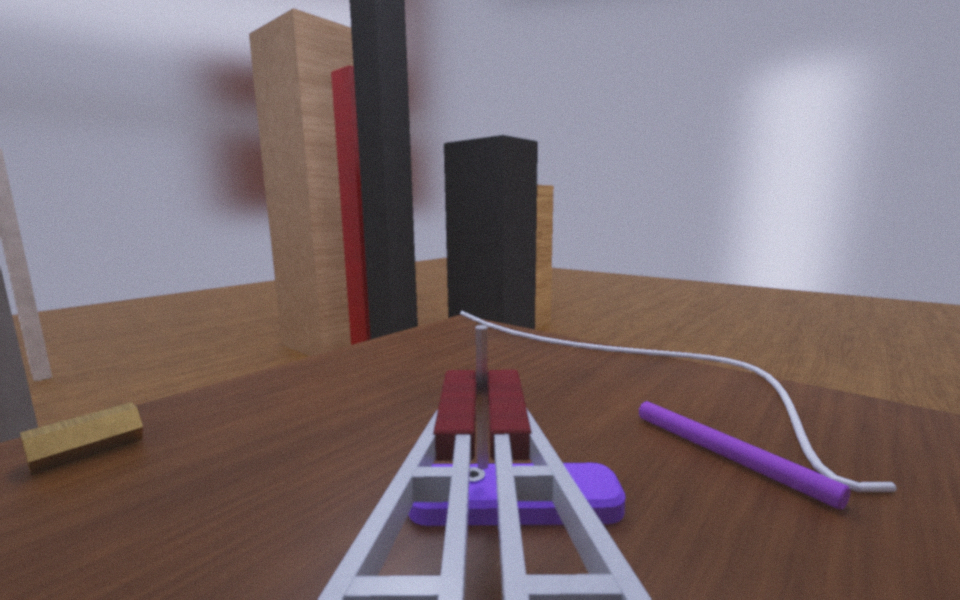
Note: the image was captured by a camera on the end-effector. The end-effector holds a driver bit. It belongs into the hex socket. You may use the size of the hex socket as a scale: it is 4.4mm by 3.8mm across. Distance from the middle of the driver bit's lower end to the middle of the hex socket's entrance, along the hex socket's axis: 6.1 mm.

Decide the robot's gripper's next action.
Shift the driver bit 3.3 mm left and 5.7 mm to the far side. Then guide it straight in.
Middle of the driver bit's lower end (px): [482, 467]
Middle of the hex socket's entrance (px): [473, 473]
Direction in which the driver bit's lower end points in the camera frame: [0.01, 0.98, 0.21]
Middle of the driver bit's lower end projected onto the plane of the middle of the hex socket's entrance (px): [483, 483]
